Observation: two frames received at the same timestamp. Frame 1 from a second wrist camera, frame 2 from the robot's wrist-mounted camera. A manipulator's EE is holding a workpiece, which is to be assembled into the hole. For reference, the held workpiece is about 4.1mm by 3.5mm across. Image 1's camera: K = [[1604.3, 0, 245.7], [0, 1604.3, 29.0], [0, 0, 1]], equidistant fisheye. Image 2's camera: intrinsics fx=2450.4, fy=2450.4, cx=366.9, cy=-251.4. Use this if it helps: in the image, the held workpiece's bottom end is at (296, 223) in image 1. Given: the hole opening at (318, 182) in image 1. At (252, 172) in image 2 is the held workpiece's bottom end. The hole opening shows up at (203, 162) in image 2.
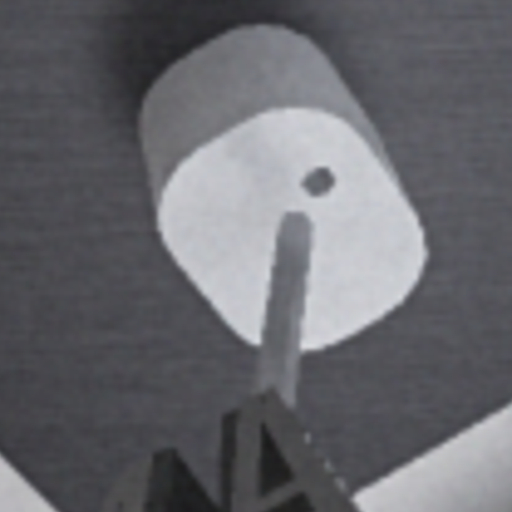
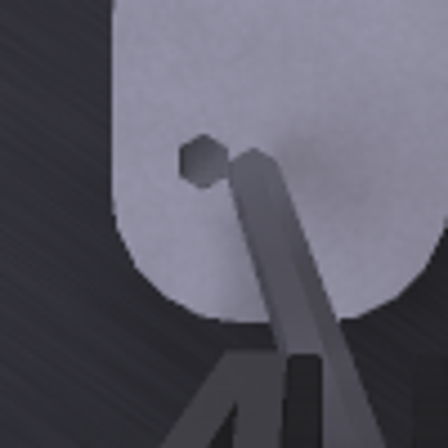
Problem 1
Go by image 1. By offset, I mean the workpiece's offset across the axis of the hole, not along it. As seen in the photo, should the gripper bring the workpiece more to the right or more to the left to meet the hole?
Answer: It should bring it more to the right.
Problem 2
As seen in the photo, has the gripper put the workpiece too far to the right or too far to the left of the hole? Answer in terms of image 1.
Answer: It has put it too far to the left.
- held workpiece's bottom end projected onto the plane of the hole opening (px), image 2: (255, 167)
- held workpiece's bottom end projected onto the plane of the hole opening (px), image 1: (287, 197)
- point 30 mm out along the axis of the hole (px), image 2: (172, 189)
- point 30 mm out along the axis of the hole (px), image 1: (378, 335)
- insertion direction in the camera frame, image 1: [-0.16, -0.44, 0.89]
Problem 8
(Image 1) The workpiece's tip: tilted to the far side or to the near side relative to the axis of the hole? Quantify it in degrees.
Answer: far side, 11°
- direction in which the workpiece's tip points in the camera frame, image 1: [0.09, -0.33, 0.94]
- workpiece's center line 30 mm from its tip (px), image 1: (278, 359)
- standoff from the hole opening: 0.6 cm
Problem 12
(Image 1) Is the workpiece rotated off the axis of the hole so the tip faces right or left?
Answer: right
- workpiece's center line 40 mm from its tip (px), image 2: (321, 375)
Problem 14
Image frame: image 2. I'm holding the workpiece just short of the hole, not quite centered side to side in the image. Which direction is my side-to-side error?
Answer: Rightward.
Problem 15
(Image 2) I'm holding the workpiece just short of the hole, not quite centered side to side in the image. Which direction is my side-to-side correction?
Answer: Leftward.
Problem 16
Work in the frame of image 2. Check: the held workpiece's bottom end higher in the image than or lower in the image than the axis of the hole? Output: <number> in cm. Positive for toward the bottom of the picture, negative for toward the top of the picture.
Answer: 0.0
